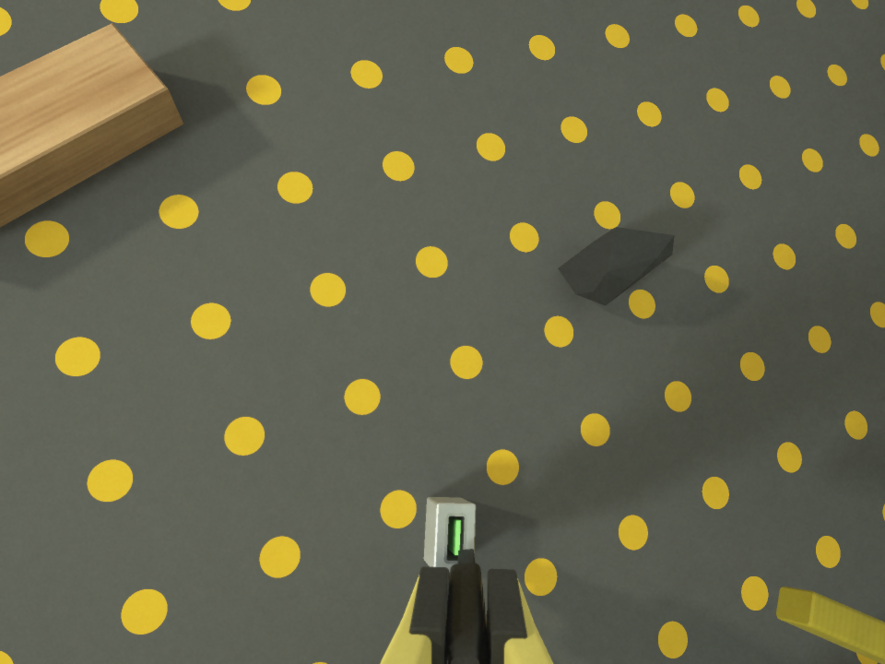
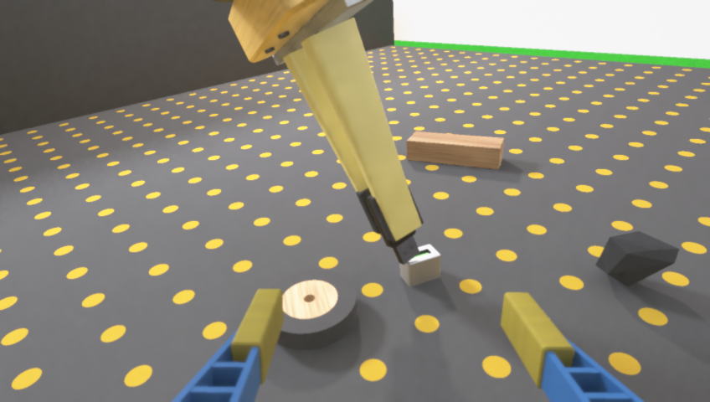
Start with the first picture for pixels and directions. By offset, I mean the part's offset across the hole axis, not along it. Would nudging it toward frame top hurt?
No
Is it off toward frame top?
No
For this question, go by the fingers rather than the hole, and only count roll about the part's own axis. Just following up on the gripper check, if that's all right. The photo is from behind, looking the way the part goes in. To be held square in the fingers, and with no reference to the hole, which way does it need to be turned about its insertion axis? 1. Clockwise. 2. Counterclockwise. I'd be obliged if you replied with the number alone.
1
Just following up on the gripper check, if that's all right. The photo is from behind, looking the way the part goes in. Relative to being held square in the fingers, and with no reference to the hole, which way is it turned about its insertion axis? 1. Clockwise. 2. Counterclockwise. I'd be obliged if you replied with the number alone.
2
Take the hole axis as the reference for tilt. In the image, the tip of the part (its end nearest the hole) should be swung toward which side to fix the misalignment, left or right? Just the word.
left
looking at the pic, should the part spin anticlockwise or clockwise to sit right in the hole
clockwise
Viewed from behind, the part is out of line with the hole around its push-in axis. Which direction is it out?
Counterclockwise
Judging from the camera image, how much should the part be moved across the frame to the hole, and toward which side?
3.2 mm toward the left
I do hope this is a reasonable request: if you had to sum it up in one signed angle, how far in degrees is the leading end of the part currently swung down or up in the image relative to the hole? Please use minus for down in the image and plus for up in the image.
+14°
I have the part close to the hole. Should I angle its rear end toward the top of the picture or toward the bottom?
Top
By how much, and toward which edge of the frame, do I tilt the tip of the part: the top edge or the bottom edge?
14° toward the bottom edge
